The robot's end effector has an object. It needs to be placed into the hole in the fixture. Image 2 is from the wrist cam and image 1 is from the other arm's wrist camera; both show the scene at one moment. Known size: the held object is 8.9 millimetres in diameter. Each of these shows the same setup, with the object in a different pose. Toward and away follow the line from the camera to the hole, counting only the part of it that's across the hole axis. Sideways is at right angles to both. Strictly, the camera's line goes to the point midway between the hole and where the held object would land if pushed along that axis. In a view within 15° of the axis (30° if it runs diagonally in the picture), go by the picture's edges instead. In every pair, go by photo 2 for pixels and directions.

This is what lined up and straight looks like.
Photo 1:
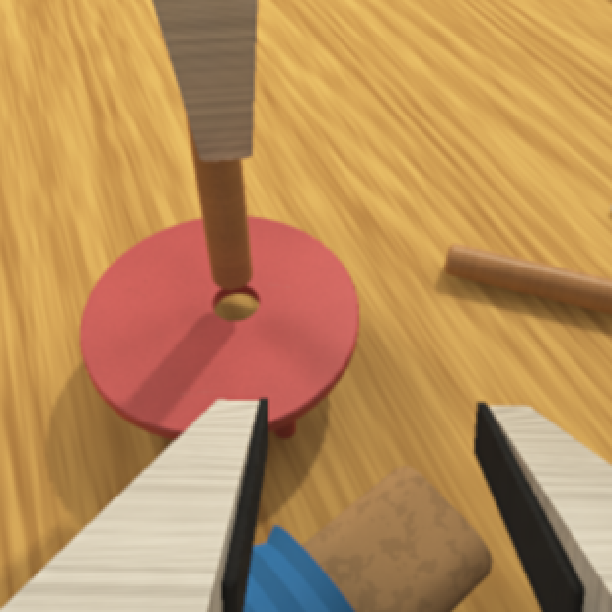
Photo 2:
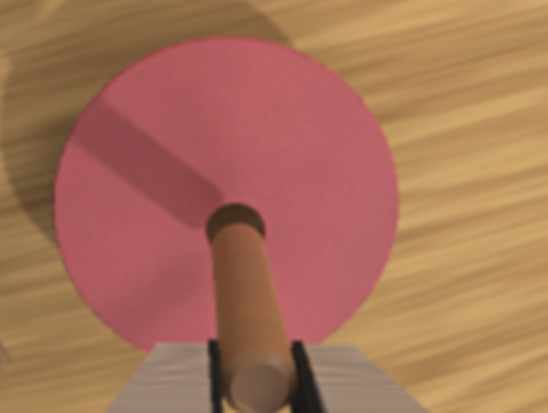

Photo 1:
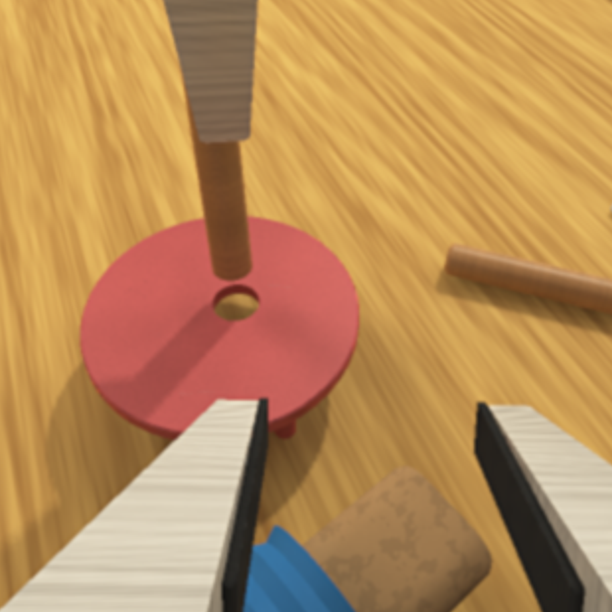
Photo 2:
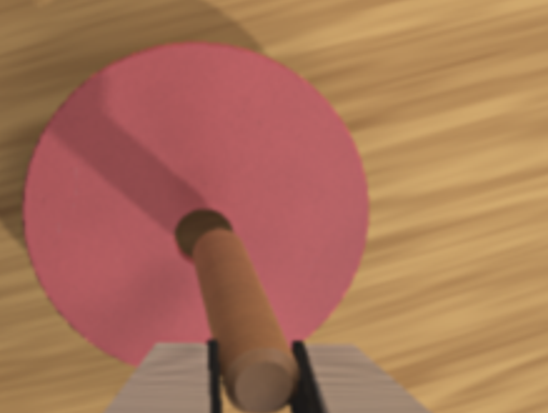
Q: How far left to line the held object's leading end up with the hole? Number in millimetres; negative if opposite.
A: 2.3

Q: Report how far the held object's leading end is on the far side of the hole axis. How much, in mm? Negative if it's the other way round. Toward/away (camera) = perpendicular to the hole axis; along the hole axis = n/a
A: 0.3
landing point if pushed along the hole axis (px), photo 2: (217, 238)
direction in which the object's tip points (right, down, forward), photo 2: [-0.07, -0.19, 0.98]

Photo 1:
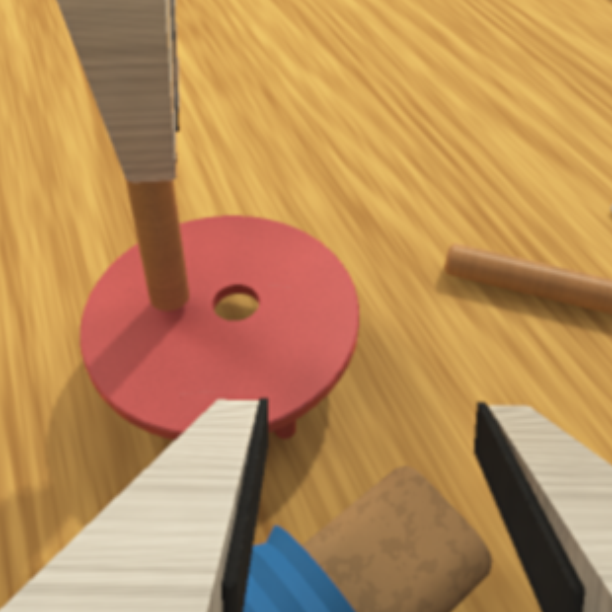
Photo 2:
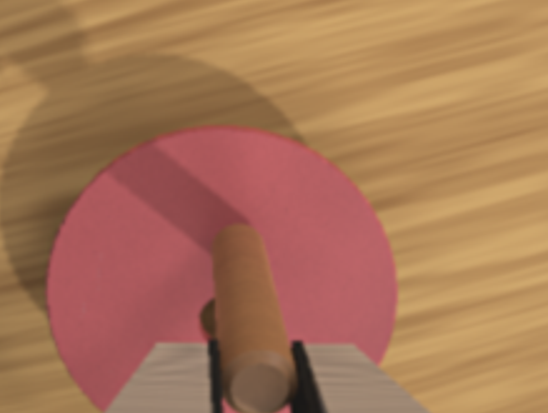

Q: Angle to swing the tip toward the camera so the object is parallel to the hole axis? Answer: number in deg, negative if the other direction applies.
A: -1.8

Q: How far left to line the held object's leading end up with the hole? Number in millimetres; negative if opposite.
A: 1.1

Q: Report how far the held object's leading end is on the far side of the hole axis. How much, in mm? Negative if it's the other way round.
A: -14.4
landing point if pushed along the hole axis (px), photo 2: (237, 244)
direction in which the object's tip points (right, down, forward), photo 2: [0.00, -0.21, 0.98]

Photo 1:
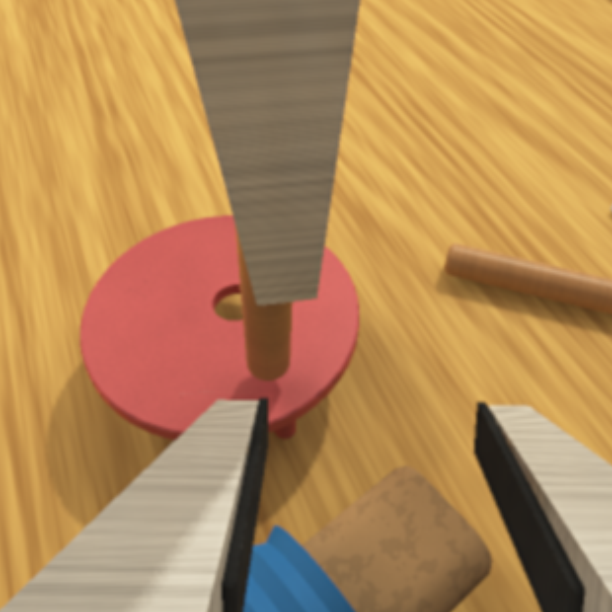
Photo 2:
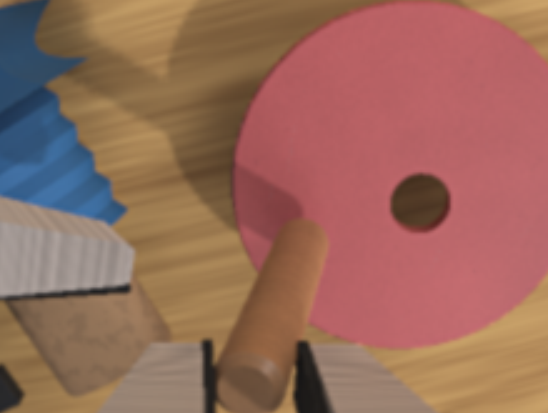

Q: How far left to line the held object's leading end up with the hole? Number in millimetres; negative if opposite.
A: -20.9
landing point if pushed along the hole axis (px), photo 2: (301, 233)
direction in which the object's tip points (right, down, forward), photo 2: [0.25, -0.24, 0.94]
